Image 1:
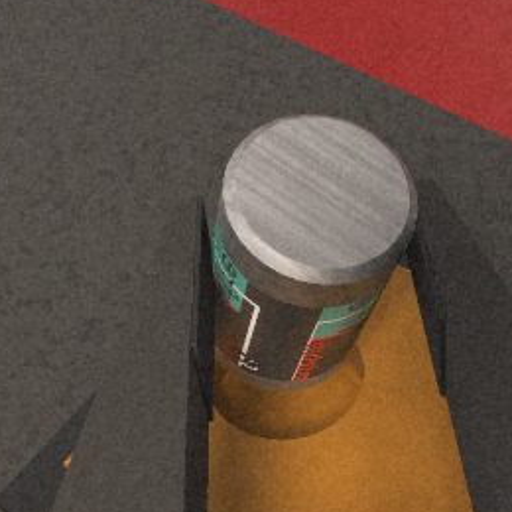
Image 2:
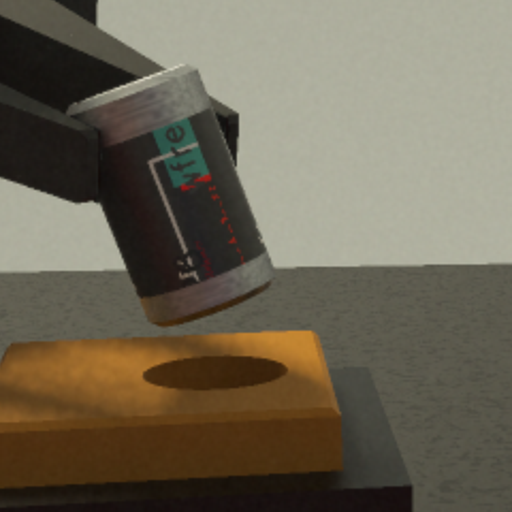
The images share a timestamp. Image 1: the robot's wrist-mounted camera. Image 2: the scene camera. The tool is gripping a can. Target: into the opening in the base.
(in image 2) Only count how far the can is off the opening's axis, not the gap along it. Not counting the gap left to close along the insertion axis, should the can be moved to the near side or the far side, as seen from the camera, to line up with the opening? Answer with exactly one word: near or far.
far
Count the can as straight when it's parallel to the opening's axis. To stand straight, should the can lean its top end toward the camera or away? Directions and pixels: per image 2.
toward
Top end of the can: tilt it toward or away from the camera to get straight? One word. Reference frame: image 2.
toward
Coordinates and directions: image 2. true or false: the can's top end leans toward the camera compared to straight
false
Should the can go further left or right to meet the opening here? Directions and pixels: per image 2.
left
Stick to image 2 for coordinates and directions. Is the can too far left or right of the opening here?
right
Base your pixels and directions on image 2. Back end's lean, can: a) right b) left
b
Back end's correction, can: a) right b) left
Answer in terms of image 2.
a
